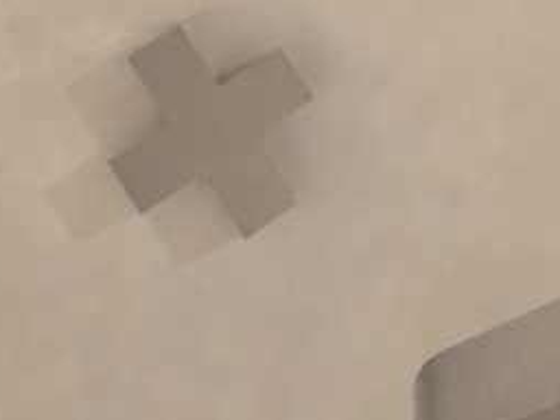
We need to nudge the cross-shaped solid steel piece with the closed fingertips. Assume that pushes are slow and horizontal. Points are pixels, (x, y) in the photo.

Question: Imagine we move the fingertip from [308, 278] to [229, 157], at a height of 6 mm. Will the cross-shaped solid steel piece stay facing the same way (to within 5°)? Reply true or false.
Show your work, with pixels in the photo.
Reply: In the photo, it goes mostly up.
The center of mass is at [212, 129].
The push's line passes through the center of mass.
Pushing up, through the center of mass, slides it with almost no turn.
Answer: true
